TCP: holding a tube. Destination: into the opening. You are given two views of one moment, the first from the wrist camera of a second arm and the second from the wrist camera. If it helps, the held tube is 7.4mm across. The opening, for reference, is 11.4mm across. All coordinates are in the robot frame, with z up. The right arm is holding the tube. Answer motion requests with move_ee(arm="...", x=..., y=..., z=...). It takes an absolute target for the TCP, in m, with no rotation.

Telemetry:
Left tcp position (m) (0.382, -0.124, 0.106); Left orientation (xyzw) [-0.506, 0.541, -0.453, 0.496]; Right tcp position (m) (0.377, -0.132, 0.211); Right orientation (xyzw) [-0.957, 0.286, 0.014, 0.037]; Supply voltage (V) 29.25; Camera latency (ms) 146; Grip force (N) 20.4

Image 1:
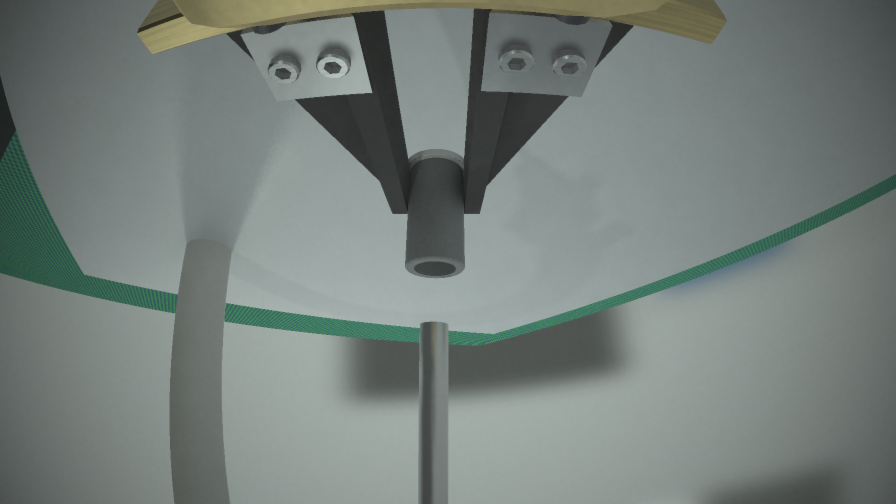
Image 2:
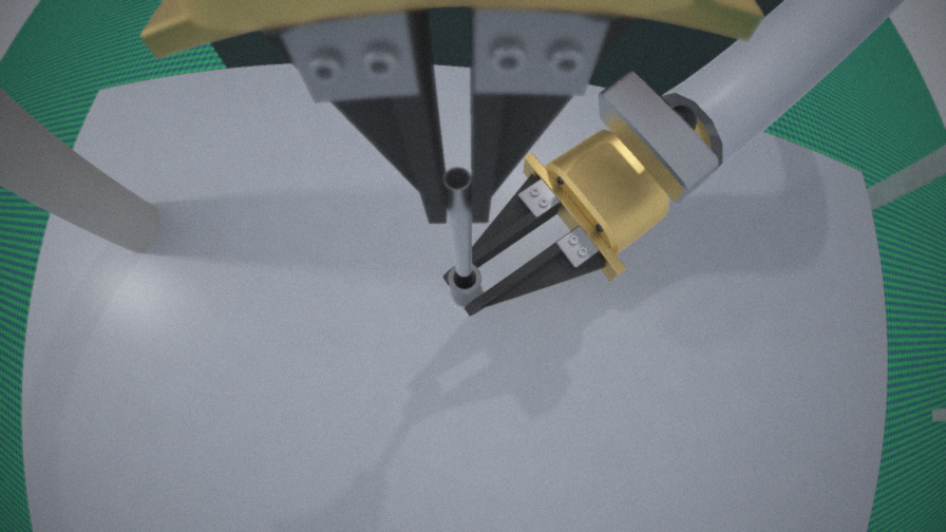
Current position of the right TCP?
(0.377, -0.132, 0.211)
